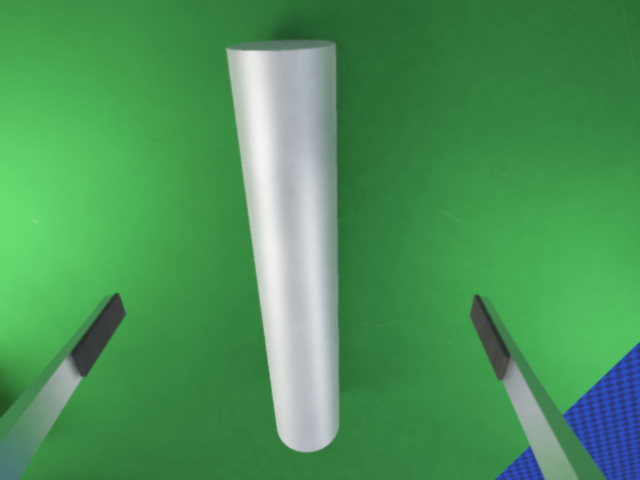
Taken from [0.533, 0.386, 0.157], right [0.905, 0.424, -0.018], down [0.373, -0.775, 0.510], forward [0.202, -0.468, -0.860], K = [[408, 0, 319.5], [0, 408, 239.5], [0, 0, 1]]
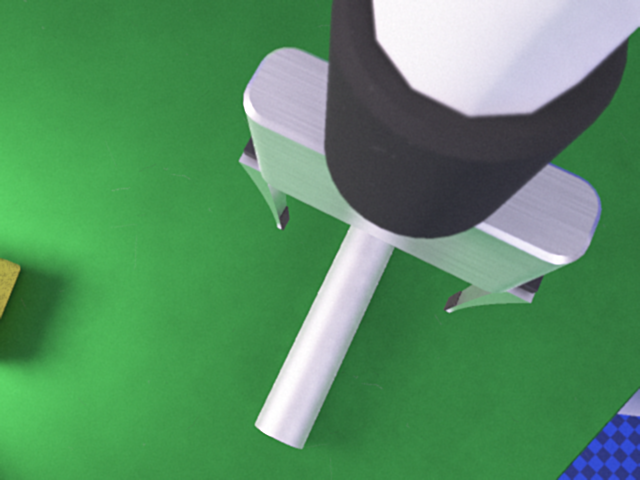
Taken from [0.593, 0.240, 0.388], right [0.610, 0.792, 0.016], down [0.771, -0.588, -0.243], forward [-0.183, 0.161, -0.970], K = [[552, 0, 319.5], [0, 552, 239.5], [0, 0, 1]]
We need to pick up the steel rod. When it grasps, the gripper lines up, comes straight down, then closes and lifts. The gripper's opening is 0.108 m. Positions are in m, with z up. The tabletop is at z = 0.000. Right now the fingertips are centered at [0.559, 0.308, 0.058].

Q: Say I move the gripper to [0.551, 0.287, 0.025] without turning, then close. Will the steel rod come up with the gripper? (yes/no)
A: no

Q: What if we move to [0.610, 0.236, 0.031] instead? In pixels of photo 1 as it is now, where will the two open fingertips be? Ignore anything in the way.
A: [224, 408] and [452, 410]

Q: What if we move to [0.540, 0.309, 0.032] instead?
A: [100, 236] and [404, 236]
